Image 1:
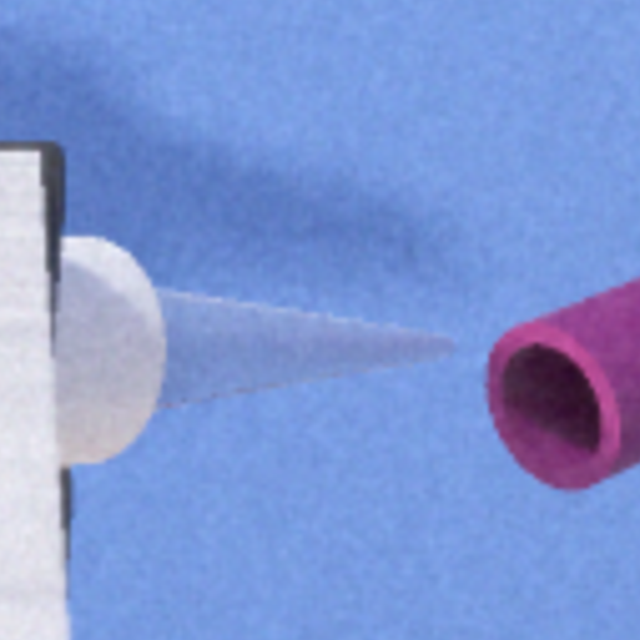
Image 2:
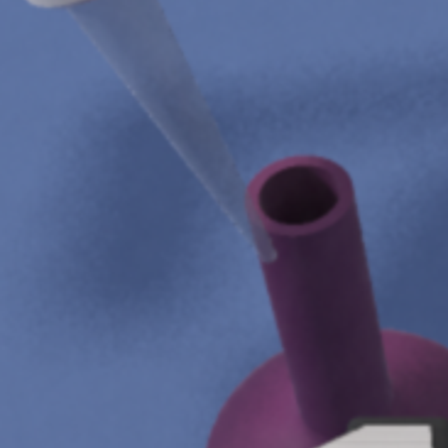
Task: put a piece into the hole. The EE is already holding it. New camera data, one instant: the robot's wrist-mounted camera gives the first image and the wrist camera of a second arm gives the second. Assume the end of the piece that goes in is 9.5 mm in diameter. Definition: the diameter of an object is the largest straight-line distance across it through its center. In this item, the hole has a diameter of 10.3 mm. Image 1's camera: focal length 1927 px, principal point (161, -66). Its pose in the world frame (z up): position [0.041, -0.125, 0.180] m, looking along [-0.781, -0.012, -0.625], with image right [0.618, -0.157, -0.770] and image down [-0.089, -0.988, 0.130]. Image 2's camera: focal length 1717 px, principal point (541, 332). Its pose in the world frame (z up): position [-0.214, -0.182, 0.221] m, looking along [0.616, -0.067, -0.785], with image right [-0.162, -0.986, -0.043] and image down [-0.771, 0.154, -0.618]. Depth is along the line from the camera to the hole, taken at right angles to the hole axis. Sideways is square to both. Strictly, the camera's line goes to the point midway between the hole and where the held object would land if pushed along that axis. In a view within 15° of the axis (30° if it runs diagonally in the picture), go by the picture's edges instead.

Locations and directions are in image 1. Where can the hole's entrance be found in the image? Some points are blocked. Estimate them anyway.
(550, 406)
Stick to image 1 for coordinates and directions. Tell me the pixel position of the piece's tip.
(446, 346)
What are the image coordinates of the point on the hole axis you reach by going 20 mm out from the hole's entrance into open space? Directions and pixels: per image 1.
(375, 483)
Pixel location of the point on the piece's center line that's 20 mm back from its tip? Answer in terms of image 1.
(299, 347)
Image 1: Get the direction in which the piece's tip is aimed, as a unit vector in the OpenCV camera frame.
[0.67, 0.15, 0.73]
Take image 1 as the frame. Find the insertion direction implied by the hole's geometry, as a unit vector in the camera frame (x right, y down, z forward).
[0.77, -0.13, 0.62]
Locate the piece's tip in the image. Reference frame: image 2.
(269, 257)
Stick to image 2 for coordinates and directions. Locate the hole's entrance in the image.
(299, 194)
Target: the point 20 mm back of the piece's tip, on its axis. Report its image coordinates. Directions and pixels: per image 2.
(193, 132)
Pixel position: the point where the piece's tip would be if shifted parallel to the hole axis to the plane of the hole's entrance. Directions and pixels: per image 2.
(270, 259)
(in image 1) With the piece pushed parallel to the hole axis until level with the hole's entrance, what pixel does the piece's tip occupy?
(450, 344)
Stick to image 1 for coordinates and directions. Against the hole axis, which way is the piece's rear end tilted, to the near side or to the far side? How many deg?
15° to the near side
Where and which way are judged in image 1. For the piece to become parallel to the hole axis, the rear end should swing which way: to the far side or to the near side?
far side
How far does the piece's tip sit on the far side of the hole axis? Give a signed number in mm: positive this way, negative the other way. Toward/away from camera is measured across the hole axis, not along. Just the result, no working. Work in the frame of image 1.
+7.8
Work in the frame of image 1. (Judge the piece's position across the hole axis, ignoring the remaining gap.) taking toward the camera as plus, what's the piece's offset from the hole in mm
-7.8 mm
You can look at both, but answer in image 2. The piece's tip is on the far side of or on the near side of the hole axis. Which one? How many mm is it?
9.5 mm to the near side
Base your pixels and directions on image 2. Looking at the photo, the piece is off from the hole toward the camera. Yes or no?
Yes
